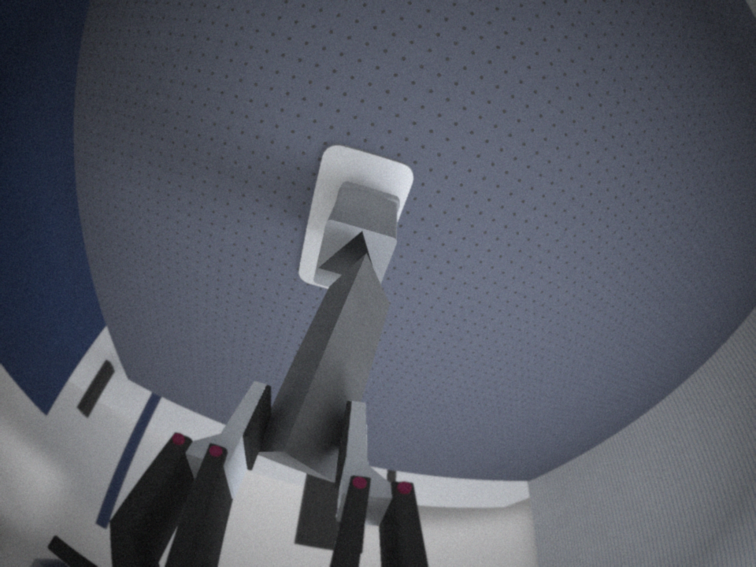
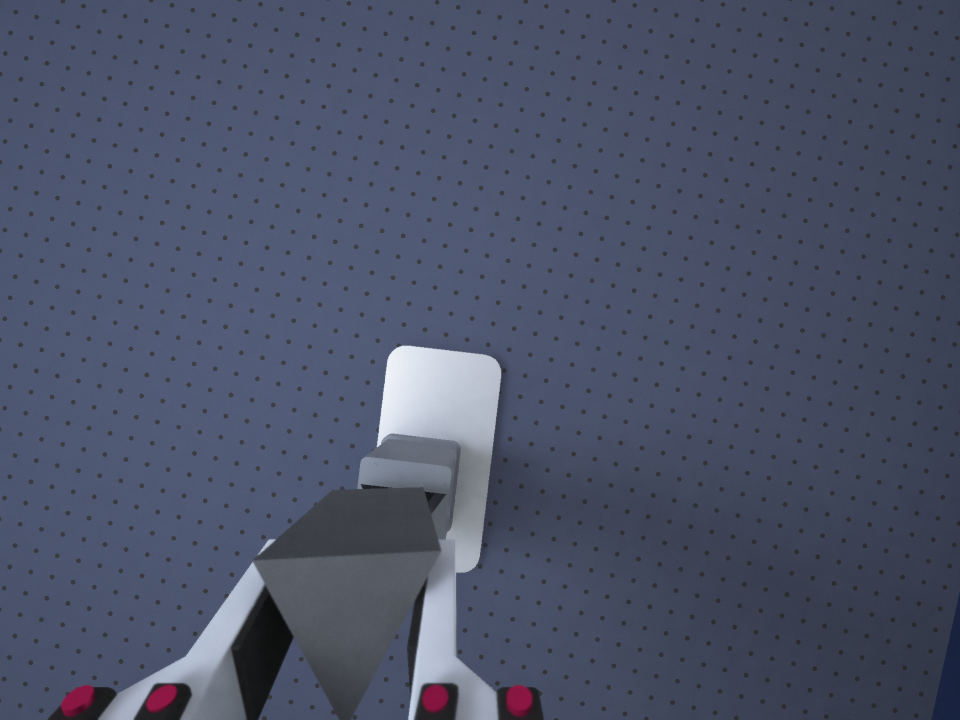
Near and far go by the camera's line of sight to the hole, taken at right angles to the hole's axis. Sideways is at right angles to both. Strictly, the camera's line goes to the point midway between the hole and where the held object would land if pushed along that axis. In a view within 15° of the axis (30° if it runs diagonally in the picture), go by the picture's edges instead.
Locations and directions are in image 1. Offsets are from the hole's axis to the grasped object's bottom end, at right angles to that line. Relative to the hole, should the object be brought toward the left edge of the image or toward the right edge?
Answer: It should be brought toward the left edge.

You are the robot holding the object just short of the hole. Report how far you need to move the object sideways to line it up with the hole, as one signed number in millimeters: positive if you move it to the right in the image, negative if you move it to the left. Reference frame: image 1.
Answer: -8 mm

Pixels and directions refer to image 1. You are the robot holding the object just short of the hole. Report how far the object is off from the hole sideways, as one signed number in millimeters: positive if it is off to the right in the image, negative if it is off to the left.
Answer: +8 mm

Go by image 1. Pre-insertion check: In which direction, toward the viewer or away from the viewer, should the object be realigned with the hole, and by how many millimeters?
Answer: Toward the viewer, 4 mm

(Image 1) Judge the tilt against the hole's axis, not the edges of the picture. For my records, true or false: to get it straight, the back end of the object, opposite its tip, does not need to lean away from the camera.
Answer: True

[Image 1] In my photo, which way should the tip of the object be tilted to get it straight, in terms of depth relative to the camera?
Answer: Away from the camera

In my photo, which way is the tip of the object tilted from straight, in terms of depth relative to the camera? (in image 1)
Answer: Toward the camera

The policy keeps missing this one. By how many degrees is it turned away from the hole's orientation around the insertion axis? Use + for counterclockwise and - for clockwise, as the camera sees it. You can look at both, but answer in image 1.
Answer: 6.8°

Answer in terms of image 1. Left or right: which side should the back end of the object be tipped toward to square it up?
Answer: Right
